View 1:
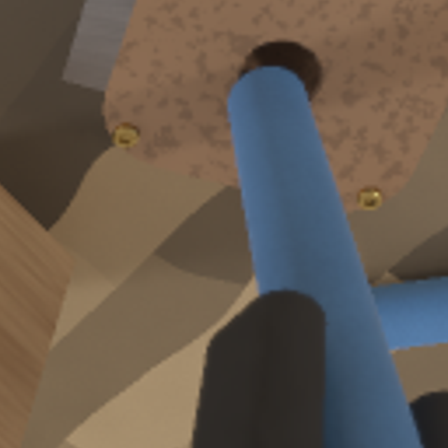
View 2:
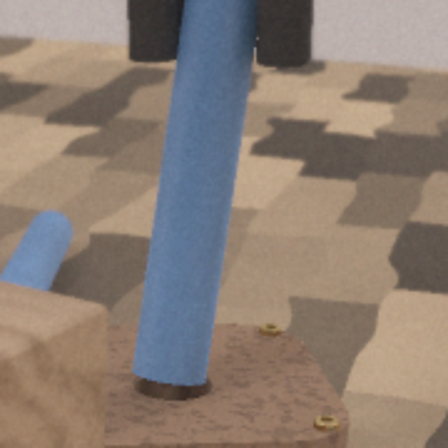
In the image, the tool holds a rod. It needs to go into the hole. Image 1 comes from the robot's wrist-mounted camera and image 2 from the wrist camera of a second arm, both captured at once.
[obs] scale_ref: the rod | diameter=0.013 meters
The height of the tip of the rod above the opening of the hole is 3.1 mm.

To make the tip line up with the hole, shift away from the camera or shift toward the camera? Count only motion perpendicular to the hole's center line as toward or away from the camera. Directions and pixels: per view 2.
away

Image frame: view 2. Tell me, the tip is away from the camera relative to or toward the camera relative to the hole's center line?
toward

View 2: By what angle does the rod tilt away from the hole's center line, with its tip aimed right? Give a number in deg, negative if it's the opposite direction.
-6

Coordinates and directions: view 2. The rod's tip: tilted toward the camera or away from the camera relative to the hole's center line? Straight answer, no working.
toward

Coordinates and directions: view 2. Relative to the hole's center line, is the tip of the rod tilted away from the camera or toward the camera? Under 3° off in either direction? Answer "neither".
toward

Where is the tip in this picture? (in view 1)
(267, 102)

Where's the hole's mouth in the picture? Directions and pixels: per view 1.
(281, 76)

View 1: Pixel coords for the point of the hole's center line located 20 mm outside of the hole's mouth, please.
(277, 161)

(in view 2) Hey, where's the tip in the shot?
(168, 376)

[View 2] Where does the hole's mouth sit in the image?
(172, 384)

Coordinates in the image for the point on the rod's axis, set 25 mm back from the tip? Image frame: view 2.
(189, 235)

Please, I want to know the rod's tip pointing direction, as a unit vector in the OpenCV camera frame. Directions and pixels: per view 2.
[-0.14, 0.98, 0.16]

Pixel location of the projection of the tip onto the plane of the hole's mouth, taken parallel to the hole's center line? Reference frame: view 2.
(168, 392)

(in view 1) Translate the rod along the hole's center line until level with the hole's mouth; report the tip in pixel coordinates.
(267, 90)

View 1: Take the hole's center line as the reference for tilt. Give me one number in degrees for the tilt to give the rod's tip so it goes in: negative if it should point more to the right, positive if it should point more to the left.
-10°

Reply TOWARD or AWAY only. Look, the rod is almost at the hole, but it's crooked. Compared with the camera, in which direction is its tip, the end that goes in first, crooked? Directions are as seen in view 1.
AWAY
